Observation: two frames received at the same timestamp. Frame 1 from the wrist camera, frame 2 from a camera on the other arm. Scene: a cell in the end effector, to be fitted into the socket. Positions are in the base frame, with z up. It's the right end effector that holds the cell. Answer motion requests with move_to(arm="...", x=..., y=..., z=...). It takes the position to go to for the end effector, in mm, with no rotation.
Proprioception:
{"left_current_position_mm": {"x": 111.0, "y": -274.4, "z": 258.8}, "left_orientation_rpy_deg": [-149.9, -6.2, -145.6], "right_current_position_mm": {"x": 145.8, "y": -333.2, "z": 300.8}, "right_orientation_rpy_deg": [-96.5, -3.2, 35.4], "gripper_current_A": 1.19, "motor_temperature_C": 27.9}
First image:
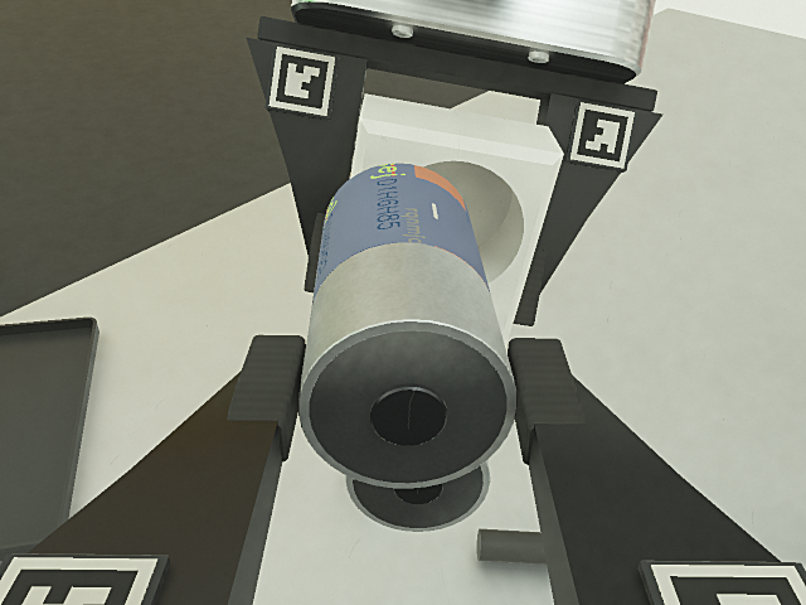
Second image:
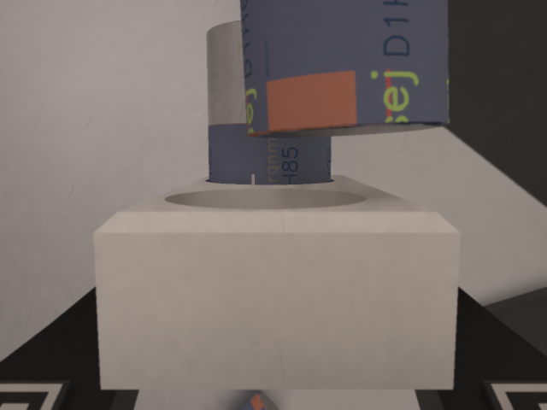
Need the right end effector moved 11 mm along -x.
move_to(arm="right", x=134.8, y=-333.2, z=300.8)
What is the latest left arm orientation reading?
[-149.9, -6.2, -145.6]
